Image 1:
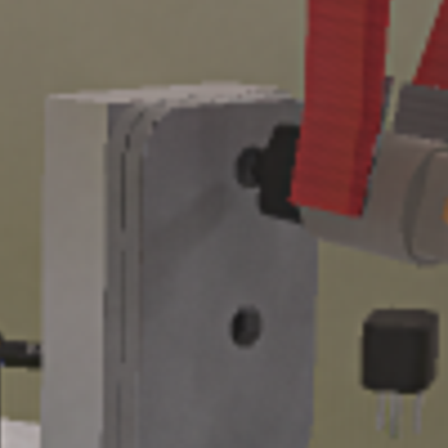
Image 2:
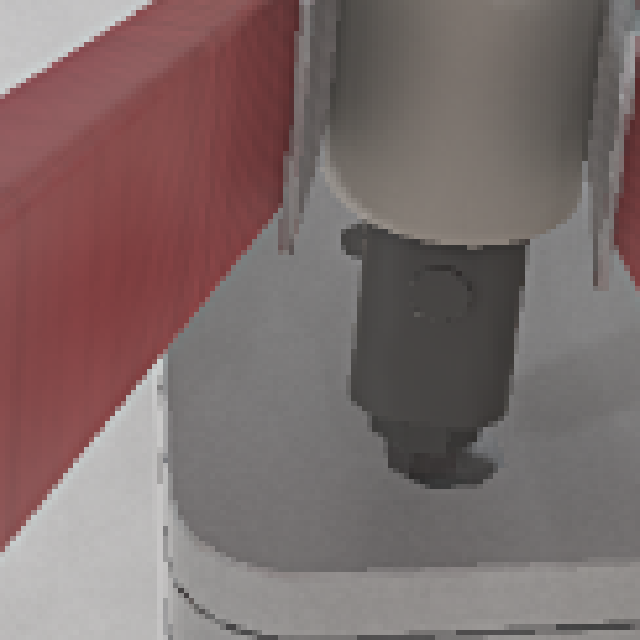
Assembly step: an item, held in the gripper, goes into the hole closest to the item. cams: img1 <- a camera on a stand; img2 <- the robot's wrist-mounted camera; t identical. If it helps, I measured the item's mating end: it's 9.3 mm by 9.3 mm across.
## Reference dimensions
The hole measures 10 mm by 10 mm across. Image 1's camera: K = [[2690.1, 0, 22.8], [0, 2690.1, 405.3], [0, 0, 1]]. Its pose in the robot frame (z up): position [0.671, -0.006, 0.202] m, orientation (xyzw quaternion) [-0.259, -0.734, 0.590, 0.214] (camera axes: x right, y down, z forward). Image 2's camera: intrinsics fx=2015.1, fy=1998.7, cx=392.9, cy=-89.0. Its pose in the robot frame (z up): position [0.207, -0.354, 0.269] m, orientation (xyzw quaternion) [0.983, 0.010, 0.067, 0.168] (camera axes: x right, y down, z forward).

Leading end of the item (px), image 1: (266, 166)
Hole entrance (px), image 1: (250, 167)
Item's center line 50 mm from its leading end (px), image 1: (416, 201)
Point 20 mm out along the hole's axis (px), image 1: (311, 176)
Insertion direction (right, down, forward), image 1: [-0.63, -0.17, 0.76]
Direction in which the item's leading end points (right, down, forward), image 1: [-0.59, -0.22, 0.78]
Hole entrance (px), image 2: (444, 453)
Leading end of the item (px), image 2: (425, 425)
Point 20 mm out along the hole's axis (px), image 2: (456, 248)
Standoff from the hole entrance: 3.2 mm
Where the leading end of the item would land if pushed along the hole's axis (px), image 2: (423, 457)
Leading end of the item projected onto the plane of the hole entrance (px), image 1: (256, 165)
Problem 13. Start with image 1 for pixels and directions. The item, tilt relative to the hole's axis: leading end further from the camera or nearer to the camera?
Further
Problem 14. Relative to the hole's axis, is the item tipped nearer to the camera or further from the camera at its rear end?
Nearer
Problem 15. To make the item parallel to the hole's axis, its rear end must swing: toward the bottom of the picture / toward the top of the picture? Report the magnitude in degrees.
Up, 3°
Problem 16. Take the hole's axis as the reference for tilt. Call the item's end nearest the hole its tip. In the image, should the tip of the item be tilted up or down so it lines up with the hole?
down
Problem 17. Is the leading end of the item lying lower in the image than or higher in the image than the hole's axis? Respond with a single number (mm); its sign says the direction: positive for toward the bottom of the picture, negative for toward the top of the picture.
-0.8
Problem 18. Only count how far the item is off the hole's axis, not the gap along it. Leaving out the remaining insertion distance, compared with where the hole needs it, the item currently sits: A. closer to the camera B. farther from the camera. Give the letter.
B
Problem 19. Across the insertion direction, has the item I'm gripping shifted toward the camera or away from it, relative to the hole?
It has shifted away from the camera.
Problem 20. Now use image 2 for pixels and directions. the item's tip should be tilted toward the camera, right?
no
